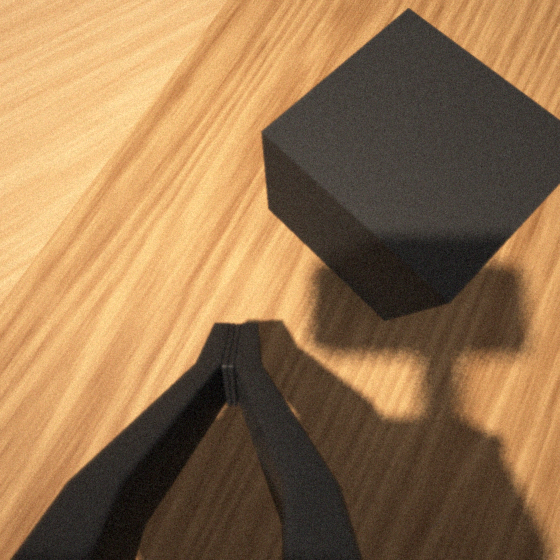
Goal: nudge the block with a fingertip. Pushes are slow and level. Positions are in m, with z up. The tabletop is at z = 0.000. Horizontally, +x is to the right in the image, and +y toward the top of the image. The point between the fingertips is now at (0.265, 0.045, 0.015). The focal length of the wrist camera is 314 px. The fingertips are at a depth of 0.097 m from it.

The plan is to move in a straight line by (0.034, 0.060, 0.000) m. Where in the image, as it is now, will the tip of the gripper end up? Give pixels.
(338, 168)

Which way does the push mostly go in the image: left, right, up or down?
up

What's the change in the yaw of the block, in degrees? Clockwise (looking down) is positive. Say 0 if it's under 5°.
18

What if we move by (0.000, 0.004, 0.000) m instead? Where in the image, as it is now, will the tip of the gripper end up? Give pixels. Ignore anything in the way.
(238, 329)

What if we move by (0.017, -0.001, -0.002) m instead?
(291, 344)

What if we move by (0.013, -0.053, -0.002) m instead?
(278, 538)

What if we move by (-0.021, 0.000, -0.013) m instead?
(182, 343)
